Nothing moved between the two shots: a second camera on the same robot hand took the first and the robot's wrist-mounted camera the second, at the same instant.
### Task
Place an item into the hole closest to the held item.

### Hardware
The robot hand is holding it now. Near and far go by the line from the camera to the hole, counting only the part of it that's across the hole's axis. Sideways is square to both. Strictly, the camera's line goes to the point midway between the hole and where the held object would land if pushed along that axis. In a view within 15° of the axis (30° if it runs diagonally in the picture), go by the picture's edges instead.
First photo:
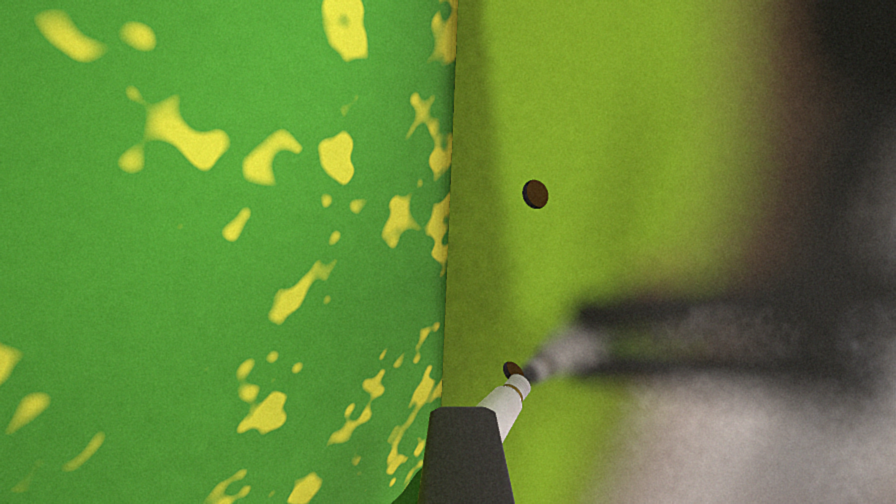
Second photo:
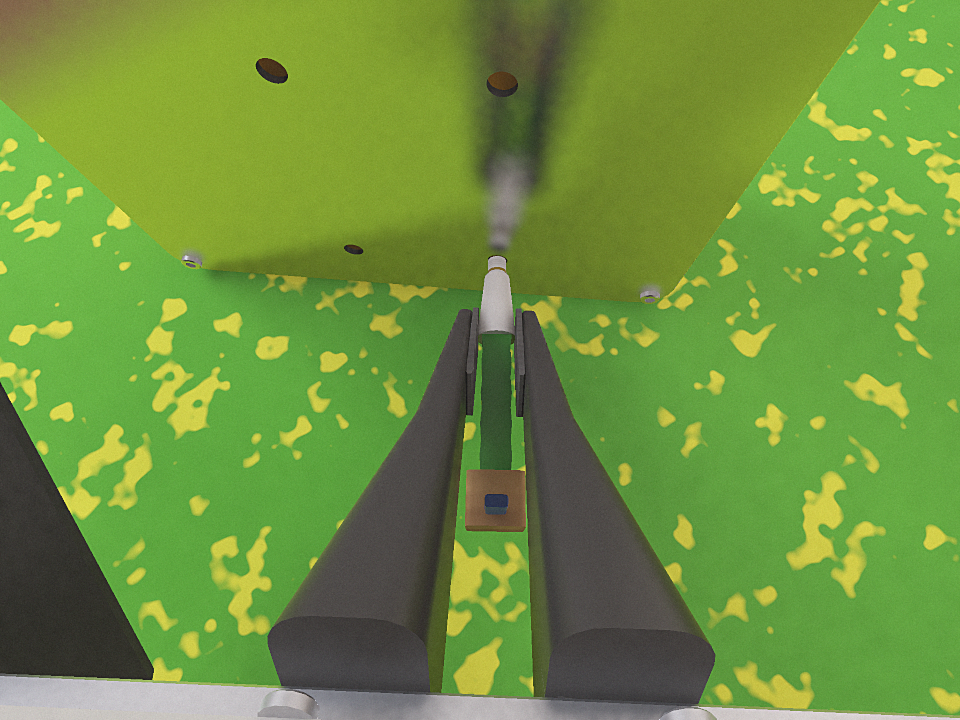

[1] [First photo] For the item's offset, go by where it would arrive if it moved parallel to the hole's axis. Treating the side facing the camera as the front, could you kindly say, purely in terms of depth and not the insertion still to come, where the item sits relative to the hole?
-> In front of it
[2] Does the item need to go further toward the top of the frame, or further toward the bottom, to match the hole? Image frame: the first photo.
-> Further toward the top
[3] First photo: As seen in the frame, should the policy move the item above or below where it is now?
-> Above
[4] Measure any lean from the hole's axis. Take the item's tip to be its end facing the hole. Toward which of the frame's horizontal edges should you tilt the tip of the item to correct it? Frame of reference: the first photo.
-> Toward the bottom edge
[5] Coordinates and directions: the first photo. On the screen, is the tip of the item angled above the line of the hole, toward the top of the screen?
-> Yes
